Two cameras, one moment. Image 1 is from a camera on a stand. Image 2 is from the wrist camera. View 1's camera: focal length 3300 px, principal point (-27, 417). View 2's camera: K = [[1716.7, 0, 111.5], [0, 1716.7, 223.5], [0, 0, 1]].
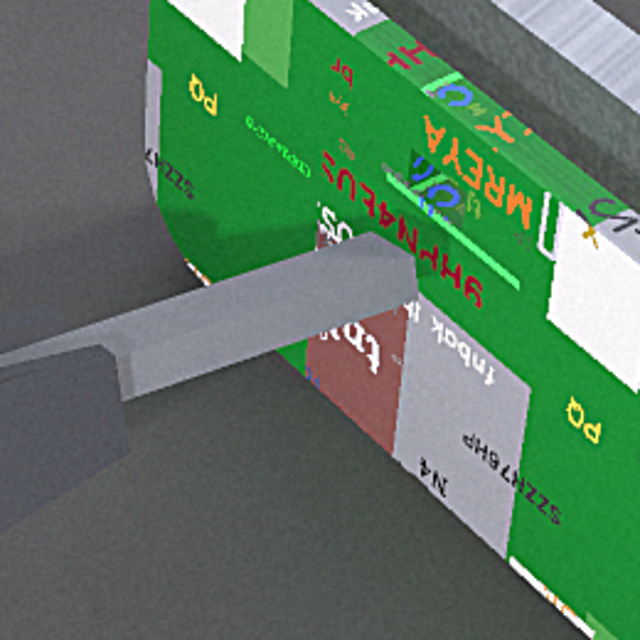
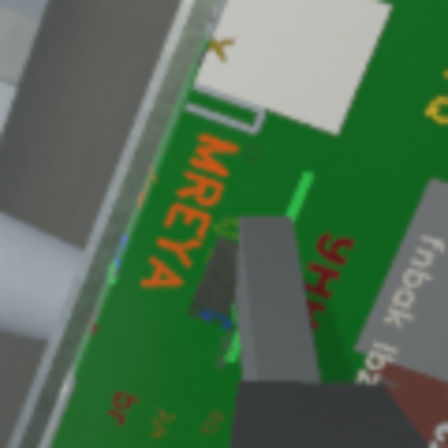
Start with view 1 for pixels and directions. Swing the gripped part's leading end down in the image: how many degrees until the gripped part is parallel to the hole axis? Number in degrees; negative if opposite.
-6

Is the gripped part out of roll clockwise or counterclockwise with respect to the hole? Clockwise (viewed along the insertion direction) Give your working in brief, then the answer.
Across its leading end, its midline runs from (392, 243) to (397, 286)
Matched to the hole, that would run from (396, 247) to (393, 282)
So it's rolled about 20° counterclockwise
Final answer: Counterclockwise

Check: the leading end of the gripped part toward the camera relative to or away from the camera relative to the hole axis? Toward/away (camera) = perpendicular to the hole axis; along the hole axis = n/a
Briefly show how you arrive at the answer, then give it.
View 1: leading end at (394, 265), hole at (436, 189)
View 2: leading end at (263, 258), hole at (225, 284)
Let g be the gap along the axis, d the offset away from view 1's camera, and s the offset downward in view 1
s ≈ 6.4 mm
In view 1 it looks 8.6 mm out along the axis: 0.85 g + 0.53 d = 8.6
In view 2 it looks -1.8 mm out along the axis: 0.35 g + 0.91 d - 0.22 s = -1.8
Solving: g = 13.7 mm, d = -5.7 mm
Final answer: Toward

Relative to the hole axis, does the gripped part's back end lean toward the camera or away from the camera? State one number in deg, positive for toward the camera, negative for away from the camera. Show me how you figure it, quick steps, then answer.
If it were straight, the gripped part would be seen about 59° from end-on
It's seen about 65° from end-on
Its back end leans 65 - 59 = 6° away from the camera, so its leading end points toward the camera
Final answer: -6

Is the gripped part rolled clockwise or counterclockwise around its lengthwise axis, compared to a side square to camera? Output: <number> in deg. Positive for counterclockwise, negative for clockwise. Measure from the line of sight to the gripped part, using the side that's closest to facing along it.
-27
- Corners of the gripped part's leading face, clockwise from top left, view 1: (370, 231), (414, 256), (418, 299), (375, 273)
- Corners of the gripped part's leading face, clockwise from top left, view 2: (239, 216), (291, 217), (286, 299), (235, 298)
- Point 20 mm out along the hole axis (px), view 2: (241, 344)
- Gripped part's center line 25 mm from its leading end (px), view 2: (278, 370)
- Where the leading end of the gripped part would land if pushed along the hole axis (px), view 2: (250, 221)
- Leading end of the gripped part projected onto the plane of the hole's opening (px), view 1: (480, 224)
